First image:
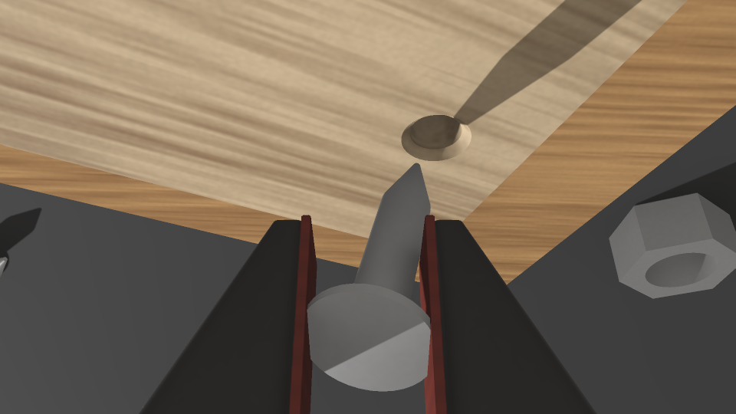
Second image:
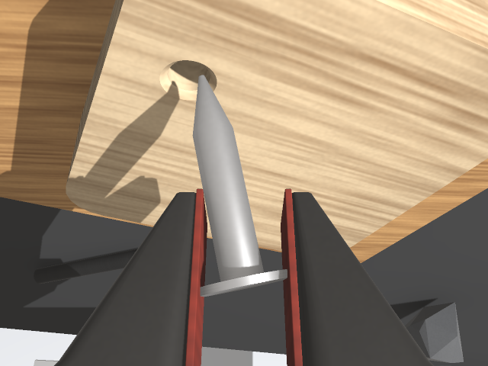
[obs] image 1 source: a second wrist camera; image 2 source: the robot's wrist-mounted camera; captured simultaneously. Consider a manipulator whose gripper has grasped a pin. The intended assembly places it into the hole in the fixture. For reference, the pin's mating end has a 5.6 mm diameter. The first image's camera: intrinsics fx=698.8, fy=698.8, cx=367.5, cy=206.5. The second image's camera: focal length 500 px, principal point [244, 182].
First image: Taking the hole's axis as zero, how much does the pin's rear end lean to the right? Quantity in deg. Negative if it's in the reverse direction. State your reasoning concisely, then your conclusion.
Tip at [416, 165]
20 mm back along its center line: [386, 274]
If it were straight, that would be at [424, 316]
The difference has a component of 33.4 px to the left
At about 9.94 px/mm, that's 33.4 / 9.94 = 3.4 mm
Its rear end leans asin(3.4 / 20) = 10° that way, so its tip points to the right
=> -10
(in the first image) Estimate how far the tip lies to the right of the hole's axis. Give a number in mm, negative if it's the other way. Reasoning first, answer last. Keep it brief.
Tip at [416, 165], hole at [436, 138]
Gap along the axis ≈ 1.8 mm
Pushed straight in, it lands at [416, 154]
Its miss has a component of 20.9 px to the left
Scale that way ≈ 8.36 px/mm
Offset = 20.9 / 8.36 = 2.5 mm
=> -2.5
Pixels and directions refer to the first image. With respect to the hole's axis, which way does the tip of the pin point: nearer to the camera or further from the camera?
further
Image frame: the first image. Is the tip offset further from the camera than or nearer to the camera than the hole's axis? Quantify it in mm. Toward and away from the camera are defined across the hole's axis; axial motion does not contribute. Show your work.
The first image: tip at [416, 165], hole at [436, 138]
The second image: tip at [201, 76], hole at [188, 81]
Let g be the gap along the axis, d the offset away from the first image's camera, and s the offset to the right in the first image
s ≈ -2.5 mm
In the first image it looks 3.0 mm out along the axis: 0.76 g + 0.66 d + 0.01 s = 3.0
In the second image it looks -0.8 mm out along the axis: 0.73 g - 0.66 d + 0.17 s = -0.8
Solving: g = 1.8 mm, d = 2.5 mm
=> further, 2.5 mm
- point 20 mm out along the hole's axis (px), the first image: [447, 287]
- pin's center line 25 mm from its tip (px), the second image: [237, 253]
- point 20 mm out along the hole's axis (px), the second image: [178, 200]
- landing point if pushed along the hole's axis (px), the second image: [202, 67]
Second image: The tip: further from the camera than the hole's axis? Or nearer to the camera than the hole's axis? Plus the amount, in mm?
nearer, 3.1 mm
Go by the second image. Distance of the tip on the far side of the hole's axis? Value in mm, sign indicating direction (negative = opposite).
-3.1
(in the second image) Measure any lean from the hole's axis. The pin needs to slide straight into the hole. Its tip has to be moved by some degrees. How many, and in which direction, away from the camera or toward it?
17 degrees, away from the camera.
